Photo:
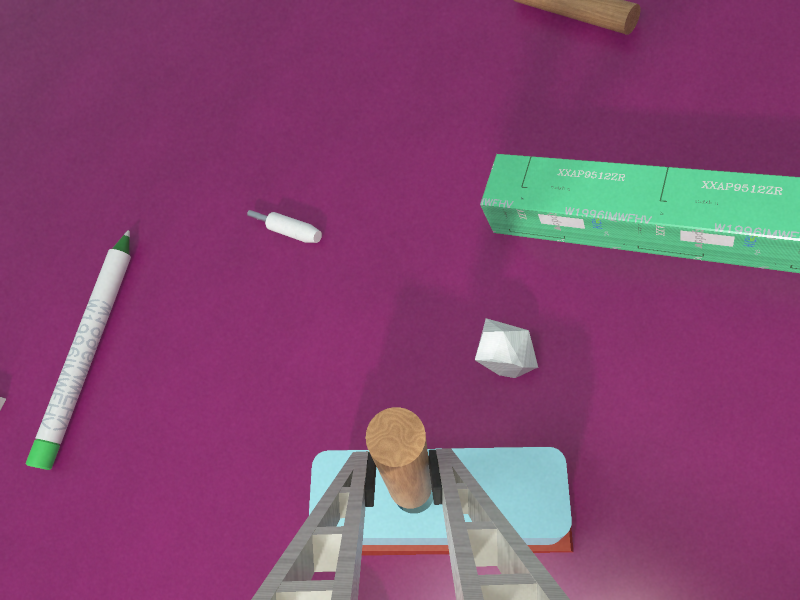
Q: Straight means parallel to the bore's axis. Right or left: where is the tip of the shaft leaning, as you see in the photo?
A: left
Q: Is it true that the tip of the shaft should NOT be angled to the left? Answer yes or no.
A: yes
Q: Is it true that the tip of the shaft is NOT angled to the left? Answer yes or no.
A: no
